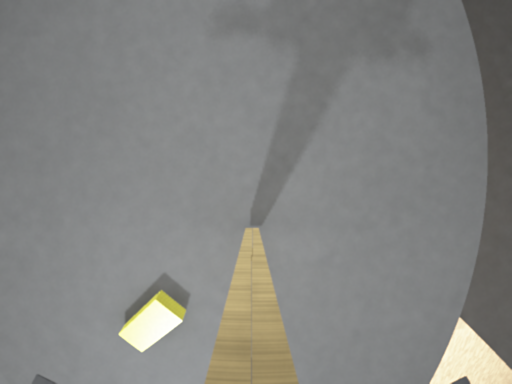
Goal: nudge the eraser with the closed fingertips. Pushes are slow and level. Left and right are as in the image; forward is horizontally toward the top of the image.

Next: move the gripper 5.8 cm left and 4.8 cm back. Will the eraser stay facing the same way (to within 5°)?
No

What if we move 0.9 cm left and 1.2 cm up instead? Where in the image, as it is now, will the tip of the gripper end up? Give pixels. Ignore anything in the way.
(232, 241)

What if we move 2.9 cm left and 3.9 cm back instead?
(201, 294)

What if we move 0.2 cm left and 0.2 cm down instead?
(248, 230)
